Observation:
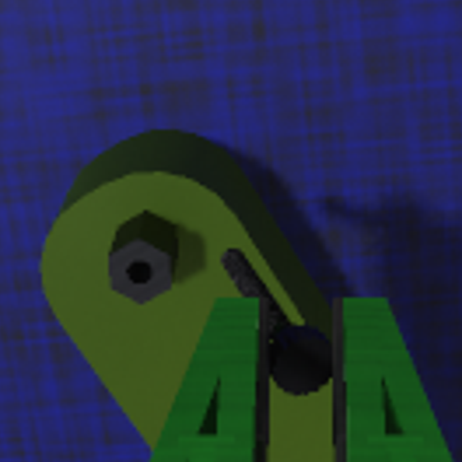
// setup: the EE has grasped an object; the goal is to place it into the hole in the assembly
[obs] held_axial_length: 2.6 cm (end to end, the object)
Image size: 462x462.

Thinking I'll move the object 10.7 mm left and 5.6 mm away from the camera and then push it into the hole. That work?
No. Tilt the object's rear end 20° left, pivoting on its tip. Then make that move, and push it straight in.
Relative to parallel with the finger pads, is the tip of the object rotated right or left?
Left
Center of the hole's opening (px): (139, 272)
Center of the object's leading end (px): (232, 258)
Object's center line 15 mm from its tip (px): (271, 316)
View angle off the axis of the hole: 23°
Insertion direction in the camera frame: [0.00, -0.39, 0.92]
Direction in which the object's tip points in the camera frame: [-0.33, -0.45, 0.83]
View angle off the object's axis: 32°
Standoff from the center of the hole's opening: 3.3 mm
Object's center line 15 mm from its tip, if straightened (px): (225, 308)
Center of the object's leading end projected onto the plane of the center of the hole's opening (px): (233, 248)
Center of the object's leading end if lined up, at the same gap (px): (136, 282)
